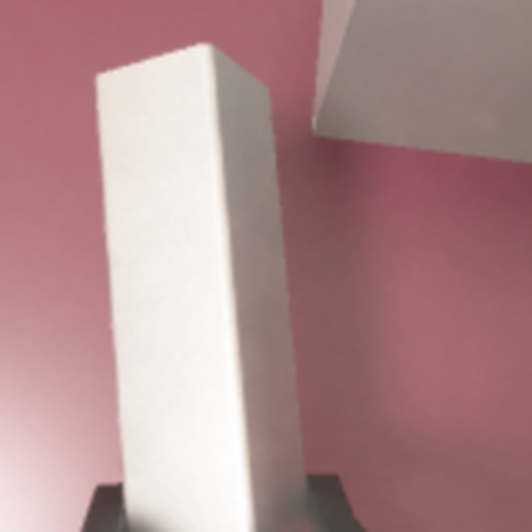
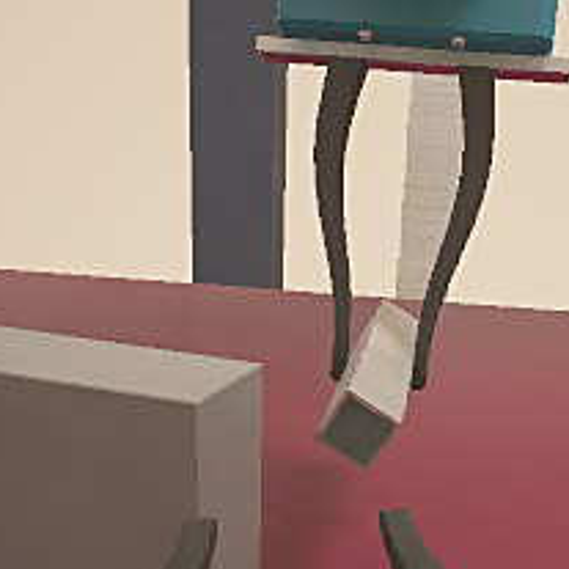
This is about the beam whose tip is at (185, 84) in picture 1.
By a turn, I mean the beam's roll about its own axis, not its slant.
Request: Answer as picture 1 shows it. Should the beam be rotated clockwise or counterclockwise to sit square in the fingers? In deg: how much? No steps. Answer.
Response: clockwise, 30°

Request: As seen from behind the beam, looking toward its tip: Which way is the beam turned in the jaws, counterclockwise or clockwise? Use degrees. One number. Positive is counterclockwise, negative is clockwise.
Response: 30

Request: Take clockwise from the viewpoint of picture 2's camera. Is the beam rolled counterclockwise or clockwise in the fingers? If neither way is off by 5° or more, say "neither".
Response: clockwise

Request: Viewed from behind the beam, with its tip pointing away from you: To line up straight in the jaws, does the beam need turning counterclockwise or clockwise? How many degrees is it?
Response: clockwise, 30°
